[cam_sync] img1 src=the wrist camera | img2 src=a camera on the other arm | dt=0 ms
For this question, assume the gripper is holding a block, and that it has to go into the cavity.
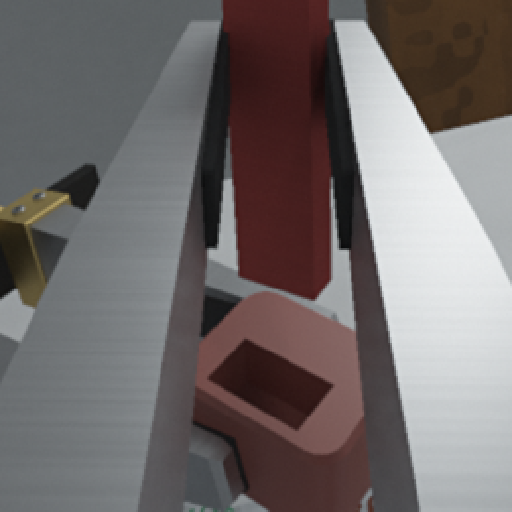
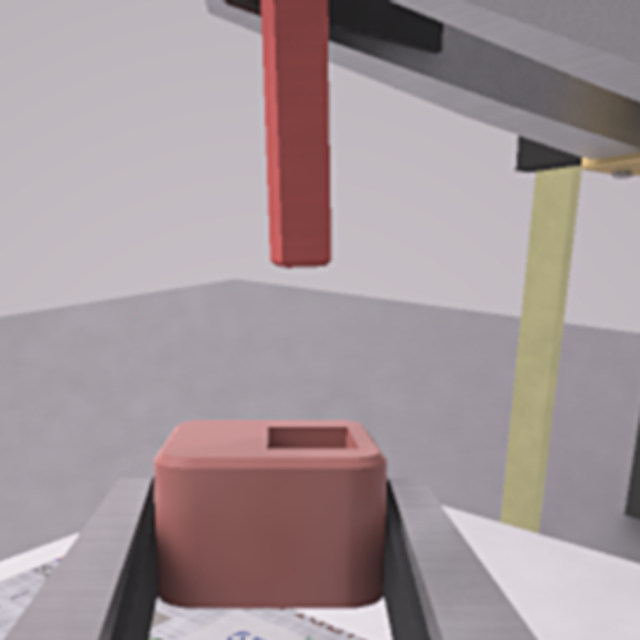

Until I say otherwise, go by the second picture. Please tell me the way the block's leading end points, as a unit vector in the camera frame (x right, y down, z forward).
[0.04, 0.96, 0.29]
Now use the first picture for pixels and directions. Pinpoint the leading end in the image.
(285, 281)
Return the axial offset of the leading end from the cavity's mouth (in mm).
24 mm
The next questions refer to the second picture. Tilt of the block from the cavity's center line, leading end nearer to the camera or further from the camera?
further
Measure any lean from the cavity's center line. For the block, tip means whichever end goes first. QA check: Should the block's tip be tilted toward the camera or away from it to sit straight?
The tip should be tilted 3° toward the camera.
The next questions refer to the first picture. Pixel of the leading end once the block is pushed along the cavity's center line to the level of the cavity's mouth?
(286, 382)
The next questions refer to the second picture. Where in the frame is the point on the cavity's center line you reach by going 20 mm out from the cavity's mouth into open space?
(311, 297)
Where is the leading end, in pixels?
(299, 266)
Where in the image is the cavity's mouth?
(310, 437)
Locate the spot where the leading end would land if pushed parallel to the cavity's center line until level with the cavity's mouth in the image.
(298, 434)
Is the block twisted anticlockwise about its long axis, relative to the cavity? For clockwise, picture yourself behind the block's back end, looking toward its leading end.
yes
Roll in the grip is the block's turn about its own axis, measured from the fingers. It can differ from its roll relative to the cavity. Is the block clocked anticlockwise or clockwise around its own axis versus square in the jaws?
clockwise
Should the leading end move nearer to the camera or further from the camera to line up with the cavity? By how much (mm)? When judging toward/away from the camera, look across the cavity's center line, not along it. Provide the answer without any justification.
nearer, 3 mm
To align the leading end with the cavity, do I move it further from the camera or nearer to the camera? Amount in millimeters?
nearer, 3 mm
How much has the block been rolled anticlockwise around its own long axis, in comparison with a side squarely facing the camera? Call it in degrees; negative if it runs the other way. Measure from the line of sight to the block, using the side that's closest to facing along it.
8
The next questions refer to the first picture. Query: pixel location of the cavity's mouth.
(269, 381)
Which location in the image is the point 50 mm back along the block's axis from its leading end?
(275, 13)
